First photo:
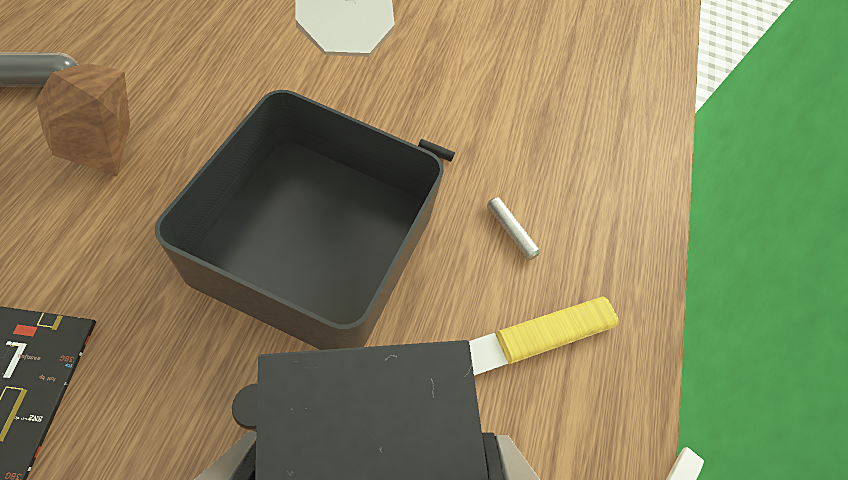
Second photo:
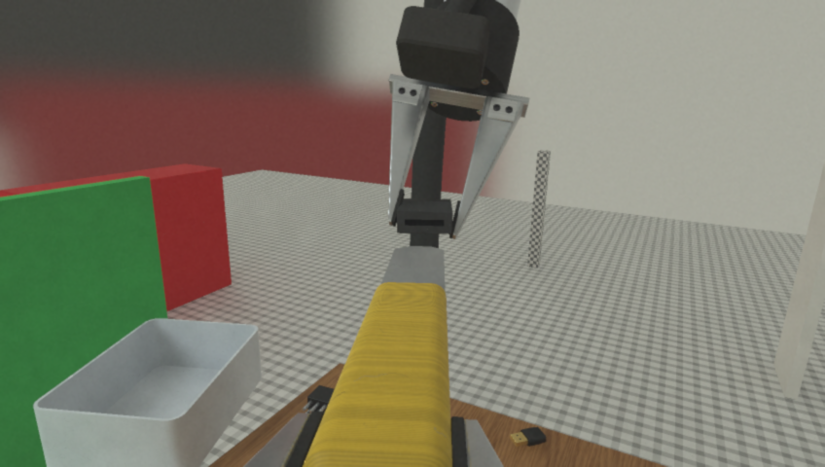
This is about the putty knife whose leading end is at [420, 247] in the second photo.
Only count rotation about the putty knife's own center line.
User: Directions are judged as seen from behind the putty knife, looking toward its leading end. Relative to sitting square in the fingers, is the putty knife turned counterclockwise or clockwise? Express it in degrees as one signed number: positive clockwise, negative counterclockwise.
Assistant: 0
